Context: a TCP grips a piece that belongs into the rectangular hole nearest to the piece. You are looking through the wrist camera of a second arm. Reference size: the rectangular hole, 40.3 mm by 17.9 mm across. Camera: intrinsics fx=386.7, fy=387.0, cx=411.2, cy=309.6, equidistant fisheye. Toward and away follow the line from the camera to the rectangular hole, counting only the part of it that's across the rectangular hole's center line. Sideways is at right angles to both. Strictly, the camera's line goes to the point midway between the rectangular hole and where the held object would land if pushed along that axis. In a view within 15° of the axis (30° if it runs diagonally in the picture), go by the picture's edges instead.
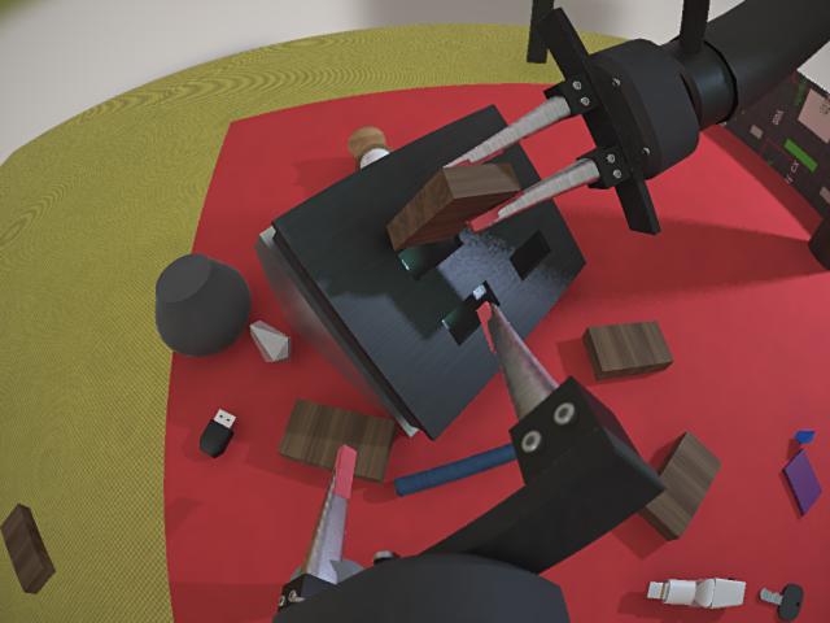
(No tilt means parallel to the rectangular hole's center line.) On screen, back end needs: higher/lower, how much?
Lower, 7°
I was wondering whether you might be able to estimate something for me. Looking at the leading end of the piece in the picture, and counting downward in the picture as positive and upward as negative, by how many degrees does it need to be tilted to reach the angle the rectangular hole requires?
-7°
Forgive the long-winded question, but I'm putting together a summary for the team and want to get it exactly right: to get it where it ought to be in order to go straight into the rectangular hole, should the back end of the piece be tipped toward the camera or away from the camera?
Away
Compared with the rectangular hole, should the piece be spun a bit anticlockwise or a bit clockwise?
anticlockwise
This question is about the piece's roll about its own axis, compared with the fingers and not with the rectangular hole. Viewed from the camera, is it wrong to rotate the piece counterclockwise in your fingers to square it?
No
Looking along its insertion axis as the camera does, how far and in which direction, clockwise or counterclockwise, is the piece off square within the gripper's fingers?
It's 21° clockwise off square in the fingers.
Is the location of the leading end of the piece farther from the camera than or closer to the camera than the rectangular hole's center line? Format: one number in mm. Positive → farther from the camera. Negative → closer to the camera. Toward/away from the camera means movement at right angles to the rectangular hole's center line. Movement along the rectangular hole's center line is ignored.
-4.8
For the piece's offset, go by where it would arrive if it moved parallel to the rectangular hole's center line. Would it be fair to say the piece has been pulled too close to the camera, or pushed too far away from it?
pulled
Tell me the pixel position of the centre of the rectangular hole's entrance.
(432, 249)
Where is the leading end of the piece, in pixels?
(420, 232)
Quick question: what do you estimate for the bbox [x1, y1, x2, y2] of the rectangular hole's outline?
[397, 218, 463, 283]
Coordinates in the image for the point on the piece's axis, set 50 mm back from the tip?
(469, 191)
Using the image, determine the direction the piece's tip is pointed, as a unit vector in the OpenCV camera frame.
[-0.40, 0.18, 0.90]
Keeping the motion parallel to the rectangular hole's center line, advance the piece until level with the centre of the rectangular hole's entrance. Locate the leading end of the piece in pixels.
(417, 233)
